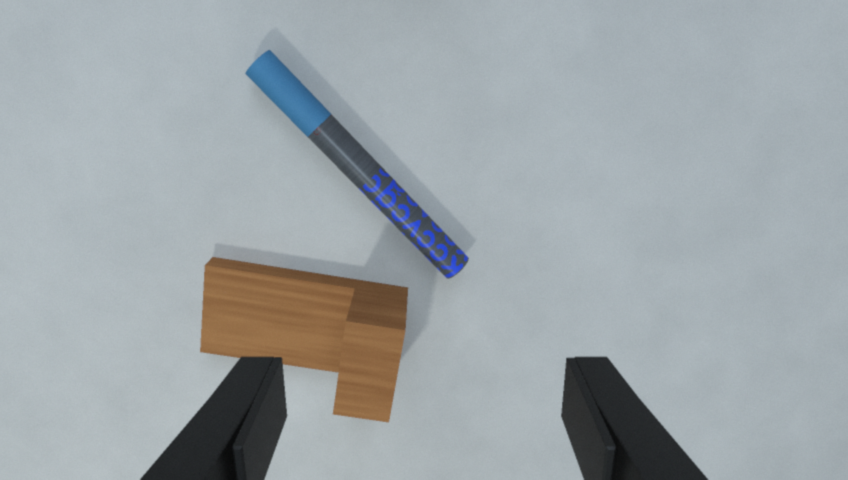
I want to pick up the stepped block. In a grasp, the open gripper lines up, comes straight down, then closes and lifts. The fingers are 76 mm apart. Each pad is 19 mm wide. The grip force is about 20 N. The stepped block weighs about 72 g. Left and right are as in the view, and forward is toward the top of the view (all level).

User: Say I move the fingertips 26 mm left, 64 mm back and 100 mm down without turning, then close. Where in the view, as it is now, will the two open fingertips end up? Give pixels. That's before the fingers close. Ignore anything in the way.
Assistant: [288, 385] and [450, 385]

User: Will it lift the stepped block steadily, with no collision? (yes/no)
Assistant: no

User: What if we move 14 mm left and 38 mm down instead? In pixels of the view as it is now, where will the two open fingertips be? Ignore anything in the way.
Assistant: [268, 322] and [495, 322]

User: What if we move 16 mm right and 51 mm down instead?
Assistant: [361, 305] and [574, 306]

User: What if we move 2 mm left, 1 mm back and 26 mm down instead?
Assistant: [296, 342] and [537, 342]
